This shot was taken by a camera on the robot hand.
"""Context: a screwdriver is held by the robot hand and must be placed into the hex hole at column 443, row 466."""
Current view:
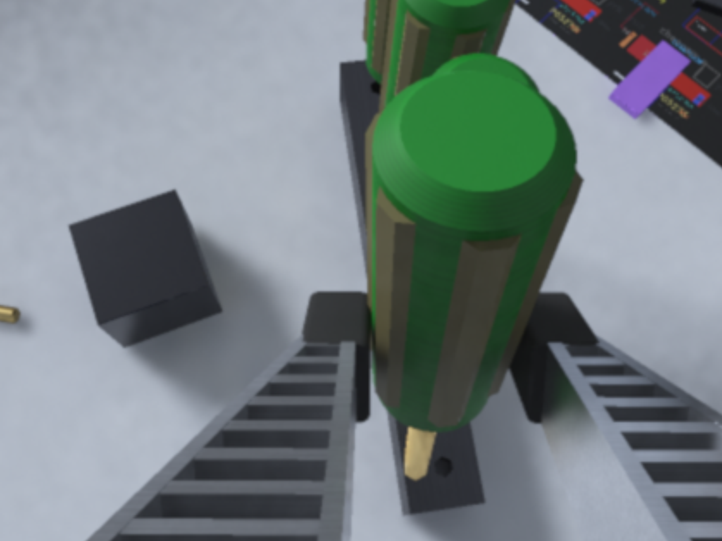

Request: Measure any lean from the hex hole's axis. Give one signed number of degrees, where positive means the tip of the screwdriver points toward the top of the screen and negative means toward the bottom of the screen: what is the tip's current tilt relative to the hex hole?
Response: -11
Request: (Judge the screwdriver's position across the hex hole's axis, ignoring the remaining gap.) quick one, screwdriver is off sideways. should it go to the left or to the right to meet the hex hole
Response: to the right
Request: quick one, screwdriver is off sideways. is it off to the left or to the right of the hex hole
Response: to the left
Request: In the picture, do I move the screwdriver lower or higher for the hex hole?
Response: Move it higher in the picture.
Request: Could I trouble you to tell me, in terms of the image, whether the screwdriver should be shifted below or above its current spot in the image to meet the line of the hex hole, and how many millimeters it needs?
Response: Above, 4 mm
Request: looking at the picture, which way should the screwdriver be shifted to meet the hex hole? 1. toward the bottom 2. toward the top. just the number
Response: 2
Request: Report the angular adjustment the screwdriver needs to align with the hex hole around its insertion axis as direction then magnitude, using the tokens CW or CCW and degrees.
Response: CCW 9
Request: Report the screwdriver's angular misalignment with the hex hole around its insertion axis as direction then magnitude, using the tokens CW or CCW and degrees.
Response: CW 9
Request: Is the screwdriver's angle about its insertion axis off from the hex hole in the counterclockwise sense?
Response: No.
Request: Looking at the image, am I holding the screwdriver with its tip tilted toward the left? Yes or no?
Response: No
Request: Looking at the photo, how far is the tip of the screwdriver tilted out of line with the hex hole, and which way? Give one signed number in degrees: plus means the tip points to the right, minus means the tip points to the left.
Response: 3°
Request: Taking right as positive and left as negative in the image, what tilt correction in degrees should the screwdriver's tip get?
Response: -3°
